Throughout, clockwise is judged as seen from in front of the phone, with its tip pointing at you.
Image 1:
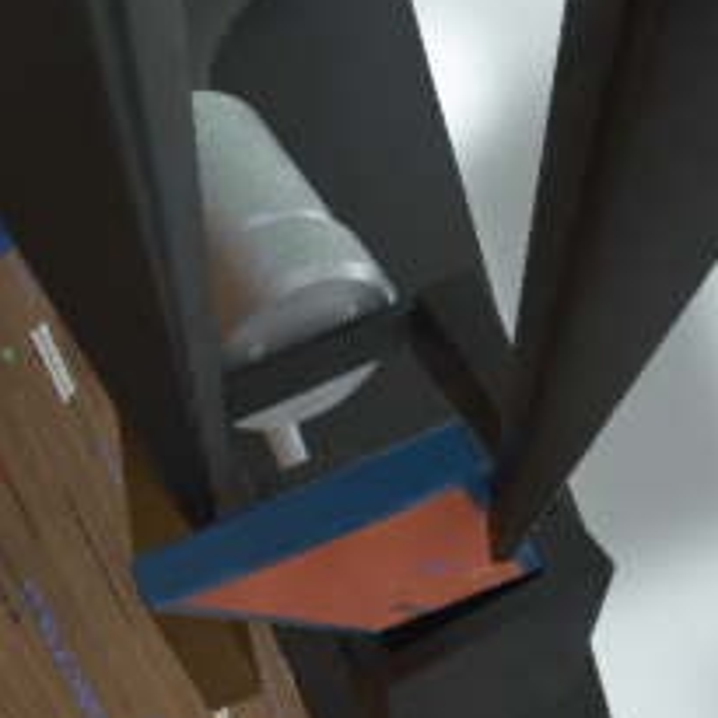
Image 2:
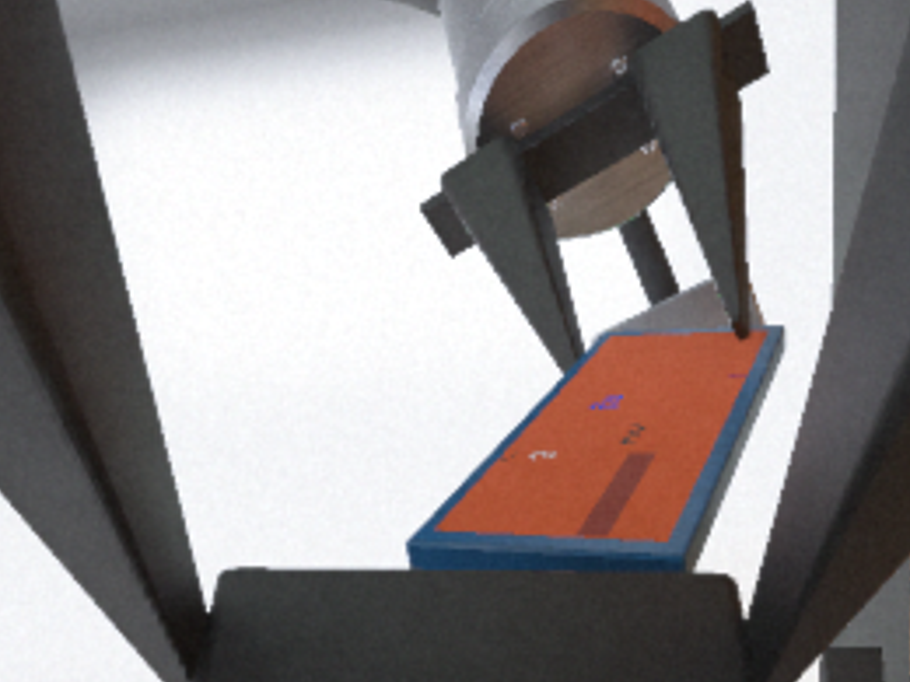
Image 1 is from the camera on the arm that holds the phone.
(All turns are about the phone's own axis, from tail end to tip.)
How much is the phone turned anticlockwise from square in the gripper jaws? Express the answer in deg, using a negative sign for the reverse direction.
-22
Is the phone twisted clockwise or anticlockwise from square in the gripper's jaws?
clockwise
